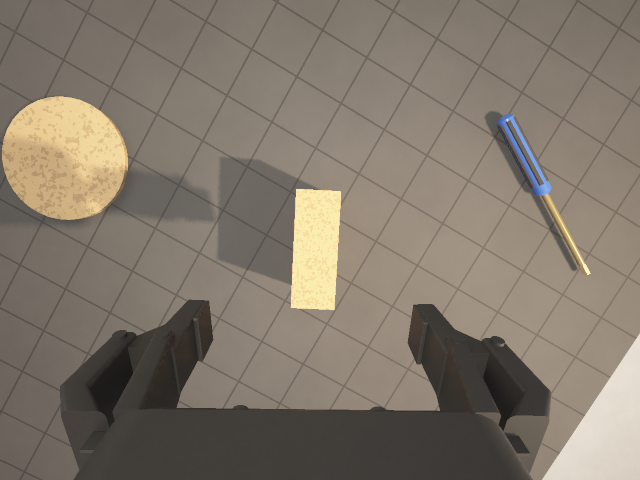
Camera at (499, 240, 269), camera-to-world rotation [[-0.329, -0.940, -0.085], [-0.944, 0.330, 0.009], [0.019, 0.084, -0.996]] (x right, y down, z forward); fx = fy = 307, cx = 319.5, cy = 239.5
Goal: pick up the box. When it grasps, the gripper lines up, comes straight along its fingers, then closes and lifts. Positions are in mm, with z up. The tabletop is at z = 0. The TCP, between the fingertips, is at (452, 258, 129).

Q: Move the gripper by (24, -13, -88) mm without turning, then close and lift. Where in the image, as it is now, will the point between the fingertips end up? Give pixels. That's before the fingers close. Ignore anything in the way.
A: (318, 246)

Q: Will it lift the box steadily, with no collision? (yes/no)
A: yes

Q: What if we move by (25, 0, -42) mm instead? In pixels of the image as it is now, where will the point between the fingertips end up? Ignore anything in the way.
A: (298, 258)

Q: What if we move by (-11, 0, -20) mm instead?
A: (318, 327)

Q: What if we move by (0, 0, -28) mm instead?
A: (311, 304)

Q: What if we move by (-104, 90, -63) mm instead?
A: (240, 468)
